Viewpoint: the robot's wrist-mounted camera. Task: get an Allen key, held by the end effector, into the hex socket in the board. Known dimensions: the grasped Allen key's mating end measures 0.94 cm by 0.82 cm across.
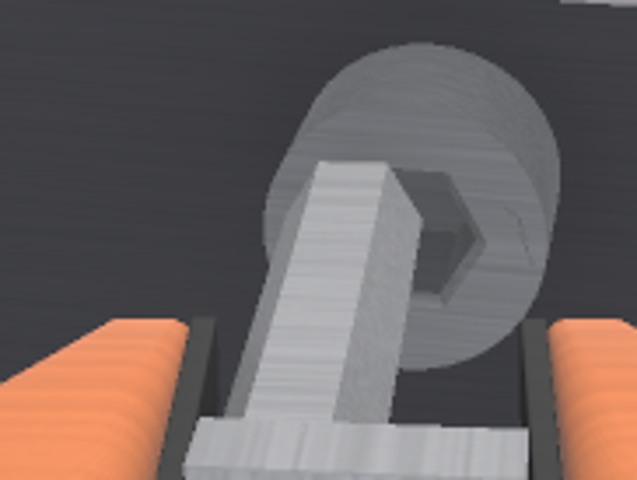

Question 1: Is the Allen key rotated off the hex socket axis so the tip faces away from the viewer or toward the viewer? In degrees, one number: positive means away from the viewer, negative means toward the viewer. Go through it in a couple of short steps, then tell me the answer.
Tip at [354, 214]
30 mm back along its center line: [299, 446]
If it were straight, that would be at [264, 429]
The difference has a component of 2.5 px away from the viewer
At about 15.94 px/mm, that's 2.5 / 15.94 = 0.2 mm
Its back end leans asin(0.2 / 30) = 0° that way
Answer: 0
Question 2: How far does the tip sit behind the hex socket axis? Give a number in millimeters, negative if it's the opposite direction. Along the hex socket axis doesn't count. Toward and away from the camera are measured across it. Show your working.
Tip at [354, 214], hex socket at [404, 237]
Gap along the axis ≈ 1.7 mm
Pushed straight in, it lands at [358, 204]
Its miss has a component of 13.9 px toward the viewer
Scale that way ≈ 13.13 px/mm
Offset = 13.9 / 13.13 = 1.1 mm
Answer: -1.1
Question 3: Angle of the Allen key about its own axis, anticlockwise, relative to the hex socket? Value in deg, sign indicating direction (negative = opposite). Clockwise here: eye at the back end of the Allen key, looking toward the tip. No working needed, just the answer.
+2
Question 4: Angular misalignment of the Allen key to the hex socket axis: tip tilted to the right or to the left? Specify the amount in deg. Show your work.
Tip at [354, 214]
30 mm back along its center line: [299, 446]
If it were straight, that would be at [264, 429]
The difference has a component of 38.2 px to the right
At about 18.0 px/mm, that's 38.2 / 18.0 = 2.1 mm
Its back end leans asin(2.1 / 30) = 4° that way, so its tip points to the left
Answer: 4 degrees left
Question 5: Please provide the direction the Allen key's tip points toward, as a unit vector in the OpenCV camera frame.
[0.09, -0.26, 0.96]
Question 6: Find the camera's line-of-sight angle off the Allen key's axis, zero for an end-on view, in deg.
26
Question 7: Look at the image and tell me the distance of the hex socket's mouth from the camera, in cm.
15.2 cm
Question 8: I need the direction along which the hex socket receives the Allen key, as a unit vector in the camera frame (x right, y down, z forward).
[0.16, -0.23, 0.96]
